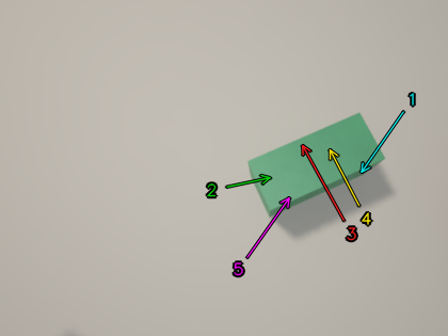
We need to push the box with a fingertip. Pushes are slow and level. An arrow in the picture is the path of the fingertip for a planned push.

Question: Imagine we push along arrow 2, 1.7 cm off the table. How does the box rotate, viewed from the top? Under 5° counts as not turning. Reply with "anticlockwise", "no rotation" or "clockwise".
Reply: no rotation
